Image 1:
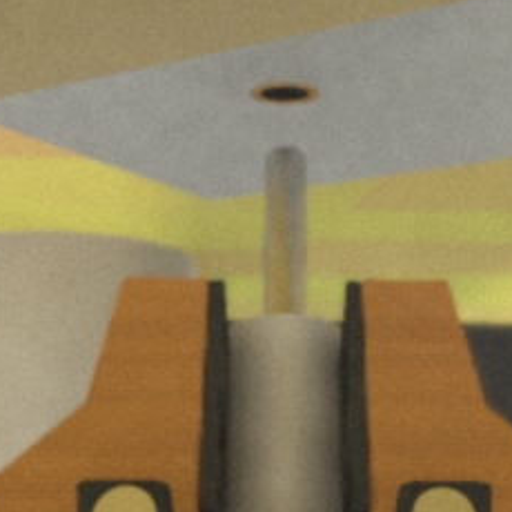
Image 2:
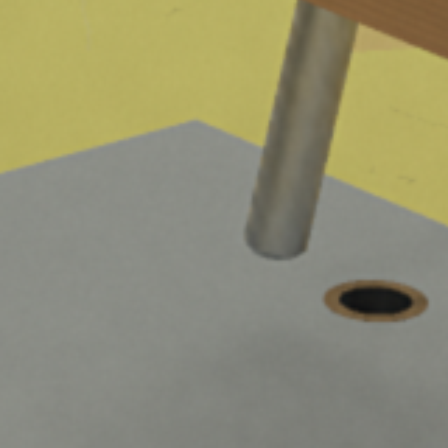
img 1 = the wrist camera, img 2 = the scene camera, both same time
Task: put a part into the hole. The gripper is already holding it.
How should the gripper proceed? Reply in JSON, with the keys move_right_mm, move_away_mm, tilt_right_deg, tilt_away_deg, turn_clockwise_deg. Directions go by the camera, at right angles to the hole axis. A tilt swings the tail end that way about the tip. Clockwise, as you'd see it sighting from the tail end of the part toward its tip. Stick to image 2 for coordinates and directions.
{"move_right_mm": 6.6, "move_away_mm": 1.7, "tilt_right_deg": -8, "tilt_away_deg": -2, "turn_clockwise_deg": 0}
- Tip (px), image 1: (285, 151)
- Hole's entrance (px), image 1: (284, 93)
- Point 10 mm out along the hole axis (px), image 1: (284, 197)
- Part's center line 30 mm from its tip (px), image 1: (284, 464)
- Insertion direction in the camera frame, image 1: [0.00, -0.95, 0.32]
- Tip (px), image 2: (273, 251)
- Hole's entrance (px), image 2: (375, 301)
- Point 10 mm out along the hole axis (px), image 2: (387, 153)
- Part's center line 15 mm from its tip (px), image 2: (324, 25)
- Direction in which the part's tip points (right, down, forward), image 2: [-0.25, 0.95, 0.18]
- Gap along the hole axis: 0.0037 m
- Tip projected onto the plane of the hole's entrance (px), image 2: (269, 307)
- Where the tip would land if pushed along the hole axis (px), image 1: (285, 115)
